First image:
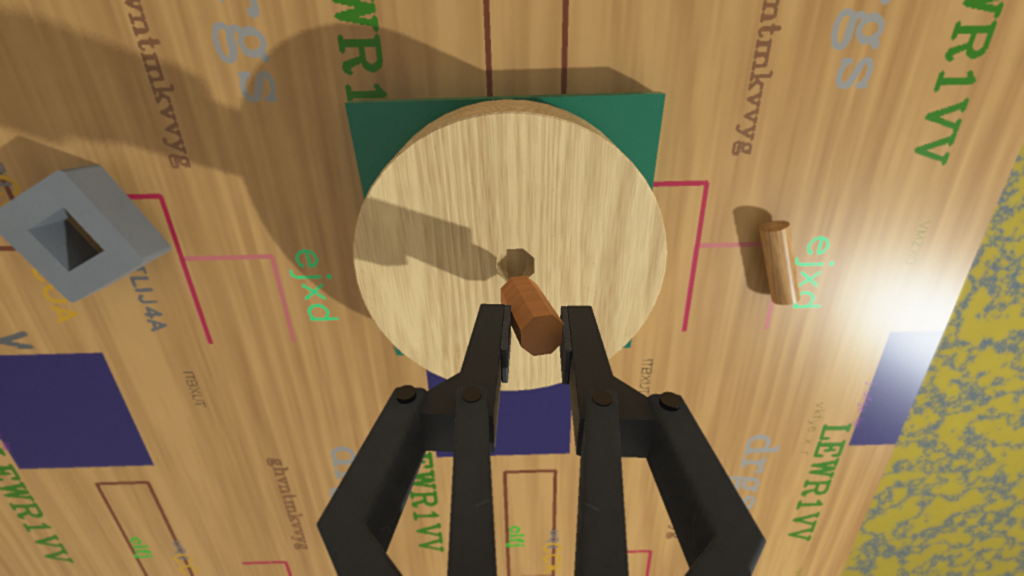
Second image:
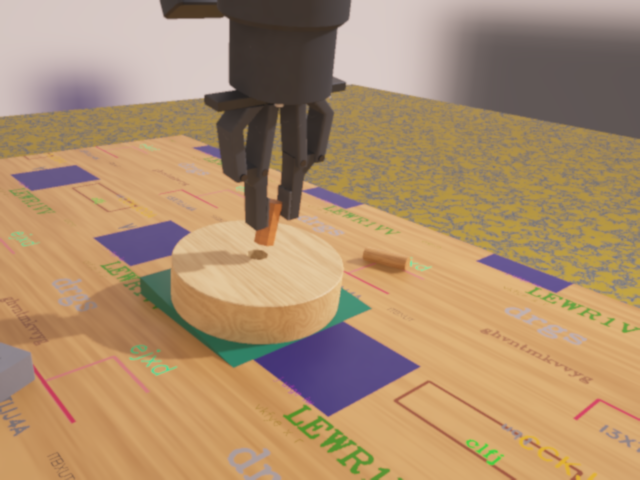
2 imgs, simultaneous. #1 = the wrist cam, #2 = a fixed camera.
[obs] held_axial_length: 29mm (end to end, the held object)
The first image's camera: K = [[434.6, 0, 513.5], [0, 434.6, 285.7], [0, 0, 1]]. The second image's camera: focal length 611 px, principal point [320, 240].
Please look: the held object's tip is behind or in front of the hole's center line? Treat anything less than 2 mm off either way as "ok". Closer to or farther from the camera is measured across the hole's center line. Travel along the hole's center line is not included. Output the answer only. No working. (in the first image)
Behind
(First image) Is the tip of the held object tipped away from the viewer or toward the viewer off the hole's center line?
Away
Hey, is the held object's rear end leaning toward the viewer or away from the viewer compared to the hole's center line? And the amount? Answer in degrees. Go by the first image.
Toward, 5°
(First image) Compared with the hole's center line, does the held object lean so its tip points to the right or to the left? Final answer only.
Left
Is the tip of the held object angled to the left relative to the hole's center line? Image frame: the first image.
Yes
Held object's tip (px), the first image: [519, 293]
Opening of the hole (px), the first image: [515, 266]
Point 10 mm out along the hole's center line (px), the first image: [516, 279]
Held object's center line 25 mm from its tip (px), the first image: [538, 328]
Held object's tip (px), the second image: [264, 242]
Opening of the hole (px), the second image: [257, 254]
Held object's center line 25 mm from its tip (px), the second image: [271, 206]
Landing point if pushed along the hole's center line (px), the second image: [262, 257]
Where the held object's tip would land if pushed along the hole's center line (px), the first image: [518, 278]
